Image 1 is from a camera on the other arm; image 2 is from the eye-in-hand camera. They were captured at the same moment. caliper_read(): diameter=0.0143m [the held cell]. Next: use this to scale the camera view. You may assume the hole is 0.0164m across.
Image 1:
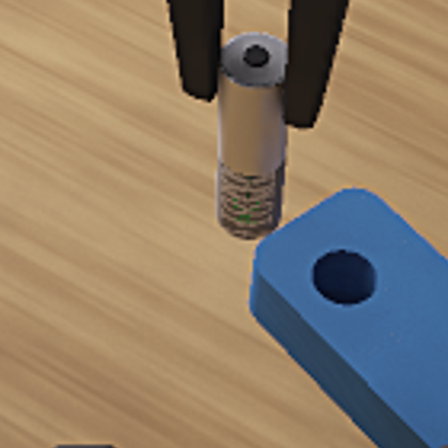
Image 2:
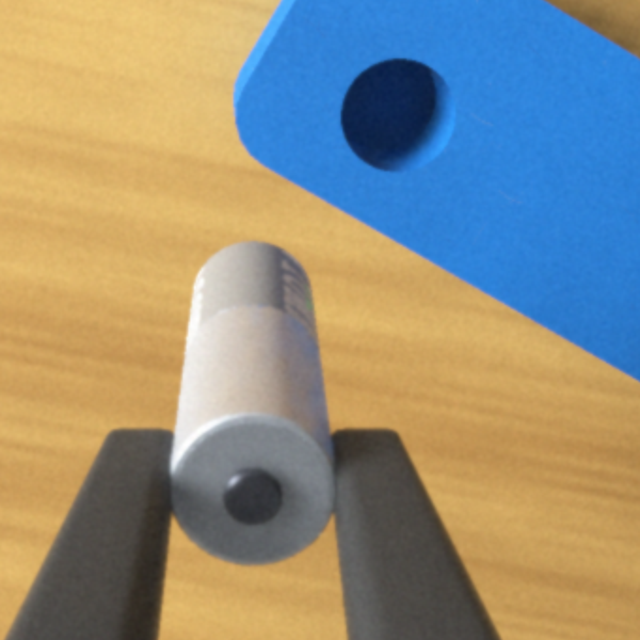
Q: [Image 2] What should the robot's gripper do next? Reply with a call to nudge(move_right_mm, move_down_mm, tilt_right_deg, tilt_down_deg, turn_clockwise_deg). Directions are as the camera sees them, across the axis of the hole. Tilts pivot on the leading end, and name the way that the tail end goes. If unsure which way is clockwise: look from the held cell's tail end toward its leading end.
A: nudge(21.6, -16.3, 2, -2, 0)
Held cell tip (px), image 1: (248, 214)
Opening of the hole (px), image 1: (344, 277)
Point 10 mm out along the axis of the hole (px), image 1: (350, 253)
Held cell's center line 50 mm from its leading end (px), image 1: (256, 58)
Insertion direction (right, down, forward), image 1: [-0.09, 0.60, 0.79]
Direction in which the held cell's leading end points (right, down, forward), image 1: [-0.05, 0.58, 0.81]
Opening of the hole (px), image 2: (398, 115)
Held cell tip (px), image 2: (252, 297)
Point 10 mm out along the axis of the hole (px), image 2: (407, 127)
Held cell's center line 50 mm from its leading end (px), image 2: (252, 492)
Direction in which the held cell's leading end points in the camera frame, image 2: [0.00, -0.26, 0.97]
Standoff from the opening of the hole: 34.1 mm
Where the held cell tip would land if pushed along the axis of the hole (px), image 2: (246, 228)
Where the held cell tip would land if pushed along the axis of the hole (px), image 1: (239, 300)

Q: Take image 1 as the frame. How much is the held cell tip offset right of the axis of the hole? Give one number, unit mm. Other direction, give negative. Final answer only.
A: -24.3

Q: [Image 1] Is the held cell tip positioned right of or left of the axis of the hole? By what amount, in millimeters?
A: Left, 24.3 mm

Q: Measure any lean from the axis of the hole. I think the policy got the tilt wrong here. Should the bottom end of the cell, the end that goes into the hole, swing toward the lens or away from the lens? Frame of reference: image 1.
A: toward

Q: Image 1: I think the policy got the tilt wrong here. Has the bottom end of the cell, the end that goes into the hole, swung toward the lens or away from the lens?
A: away
